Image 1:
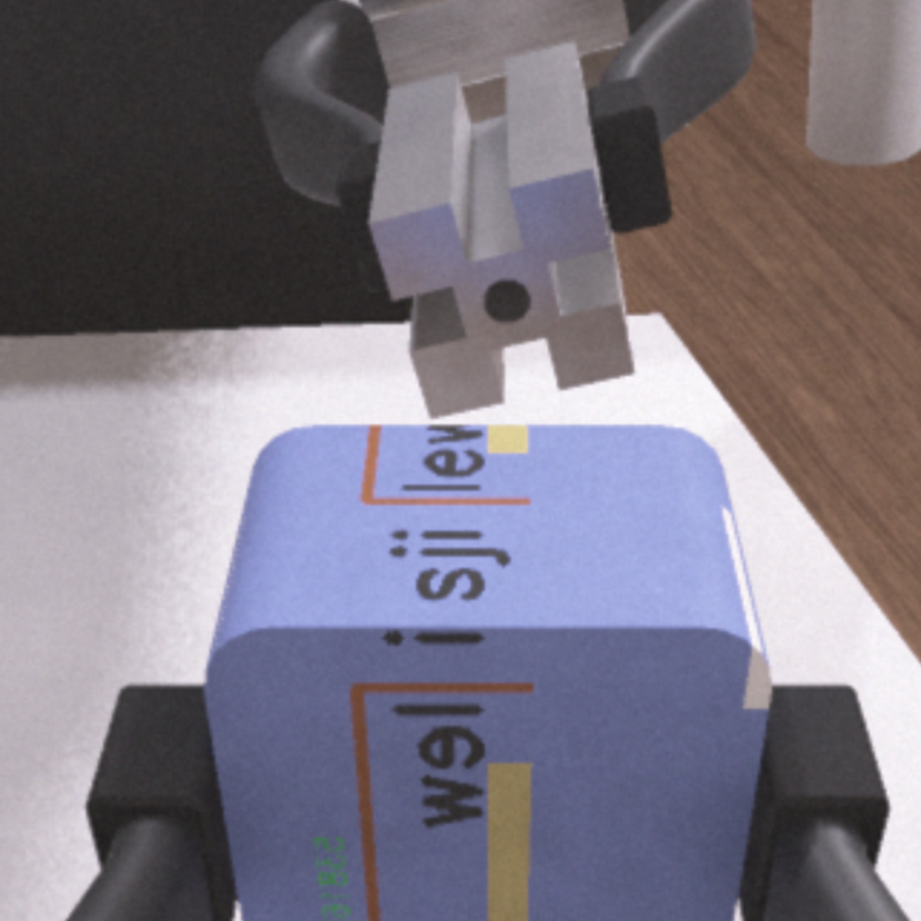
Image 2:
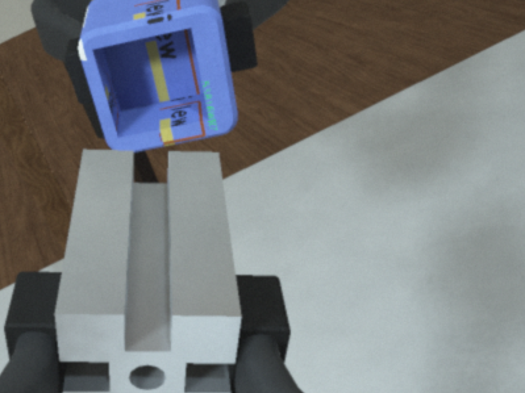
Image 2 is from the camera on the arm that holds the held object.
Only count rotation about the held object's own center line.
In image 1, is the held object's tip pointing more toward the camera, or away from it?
Toward
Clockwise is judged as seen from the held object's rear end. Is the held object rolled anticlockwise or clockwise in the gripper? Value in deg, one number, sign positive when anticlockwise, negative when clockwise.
0
